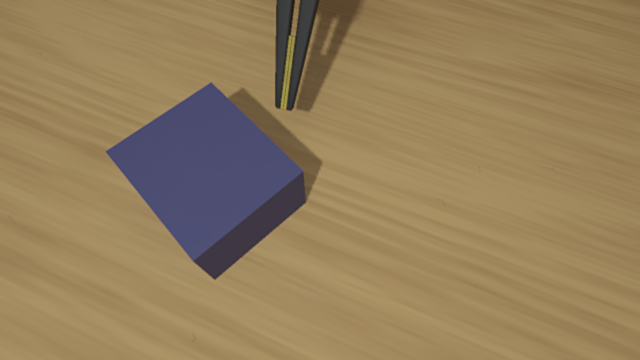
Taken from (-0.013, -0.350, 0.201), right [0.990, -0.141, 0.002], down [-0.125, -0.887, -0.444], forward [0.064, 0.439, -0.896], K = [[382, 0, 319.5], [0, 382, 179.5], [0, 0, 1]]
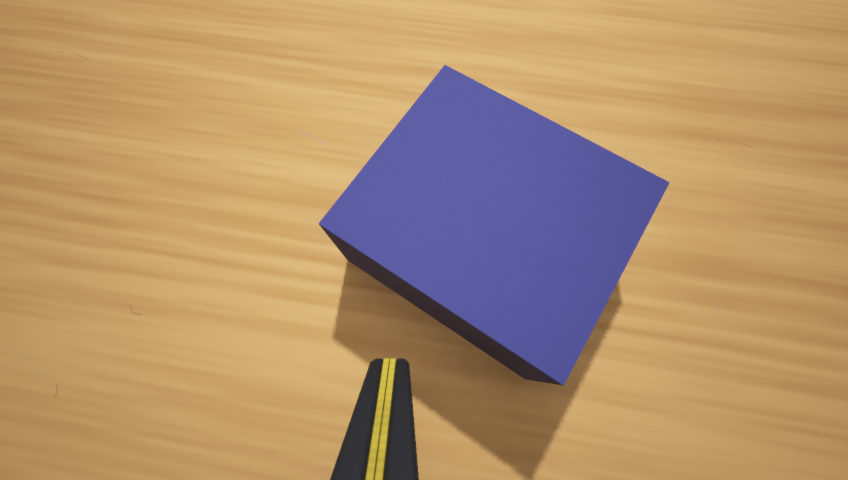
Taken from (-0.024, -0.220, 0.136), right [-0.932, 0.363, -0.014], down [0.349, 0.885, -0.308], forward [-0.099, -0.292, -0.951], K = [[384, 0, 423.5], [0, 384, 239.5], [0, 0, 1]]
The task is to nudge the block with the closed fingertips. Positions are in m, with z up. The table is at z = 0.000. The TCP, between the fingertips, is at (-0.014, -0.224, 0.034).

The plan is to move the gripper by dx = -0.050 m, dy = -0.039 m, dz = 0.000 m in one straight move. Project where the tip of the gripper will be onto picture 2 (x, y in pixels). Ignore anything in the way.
(505, 170)

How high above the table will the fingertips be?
0.034 m

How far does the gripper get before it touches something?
About 0.016 m

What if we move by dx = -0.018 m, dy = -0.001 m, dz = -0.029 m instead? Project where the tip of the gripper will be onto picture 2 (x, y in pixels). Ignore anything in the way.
(450, 339)
